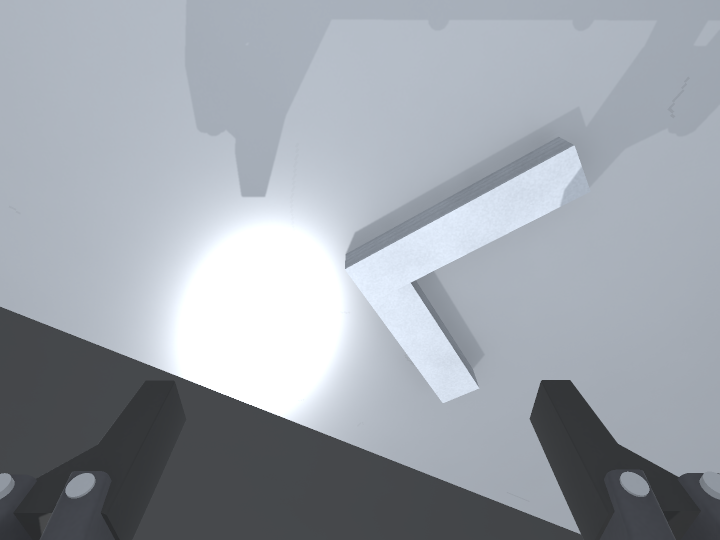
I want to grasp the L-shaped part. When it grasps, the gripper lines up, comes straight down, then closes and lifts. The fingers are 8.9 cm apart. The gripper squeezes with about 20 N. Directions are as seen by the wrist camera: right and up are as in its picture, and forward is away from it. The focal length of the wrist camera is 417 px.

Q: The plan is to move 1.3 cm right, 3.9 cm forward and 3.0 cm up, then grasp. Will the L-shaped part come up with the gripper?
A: Yes
